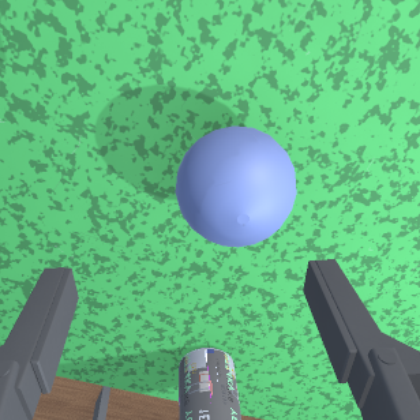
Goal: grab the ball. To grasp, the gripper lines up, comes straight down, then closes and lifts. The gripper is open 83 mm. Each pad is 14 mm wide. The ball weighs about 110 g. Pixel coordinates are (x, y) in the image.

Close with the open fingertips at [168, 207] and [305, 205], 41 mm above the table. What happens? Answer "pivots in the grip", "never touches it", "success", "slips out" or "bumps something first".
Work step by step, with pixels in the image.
Way in: clear.
The fingers overlap it by 30 mm from their tips.
Width at the pads: 69 mm
Once gripped, the pads press on it about 15° from head-on.
Weight: about 110 g
Center of mass: [235, 187], 10 mm horizontally from the middle of where it's gripped
The pads can hold that.
Answer: success
